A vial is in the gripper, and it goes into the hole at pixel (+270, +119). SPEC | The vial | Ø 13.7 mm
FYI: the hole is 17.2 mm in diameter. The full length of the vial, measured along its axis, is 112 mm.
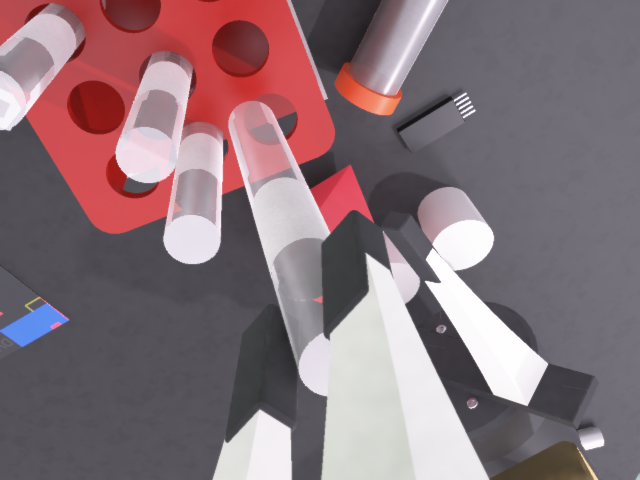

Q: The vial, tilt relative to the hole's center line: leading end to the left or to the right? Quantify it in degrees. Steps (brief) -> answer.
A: Leading end at (251, 122)
50 mm back along its center line: (278, 194)
If it were straight, that would be at (257, 196)
The difference has a component of 21.9 px to the right
At about 4.38 px/mm, that's 21.9 / 4.38 = 5.0 mm
Its rear end leans asin(5.0 / 50) = 6° that way, so its leading end points to the left
Final answer: left, 6°
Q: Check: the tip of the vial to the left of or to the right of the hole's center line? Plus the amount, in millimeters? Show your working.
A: Leading end at (251, 122), hole at (270, 119)
Gap along the axis ≈ 18.2 mm
Pushed straight in, it lands at (250, 103)
Its miss has a component of 18.7 px to the left
Scale that way ≈ 3.19 px/mm
Offset = 18.7 / 3.19 = 5.9 mm
Final answer: left, 5.9 mm
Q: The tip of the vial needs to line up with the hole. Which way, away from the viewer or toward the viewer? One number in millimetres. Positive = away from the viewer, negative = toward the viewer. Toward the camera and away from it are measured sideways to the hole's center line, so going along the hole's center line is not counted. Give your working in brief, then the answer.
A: Leading end at (251, 122), hole at (270, 119)
Gap along the axis ≈ 18.2 mm
Pushed straight in, it lands at (250, 103)
Its miss has a component of 18.7 px toward the viewer
Scale that way ≈ 3.07 px/mm
Offset = 18.7 / 3.07 = 6.1 mm
Final answer: 6.1
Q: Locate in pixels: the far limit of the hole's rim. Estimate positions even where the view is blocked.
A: (273, 145)
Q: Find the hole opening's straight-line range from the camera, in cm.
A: 22.8 cm
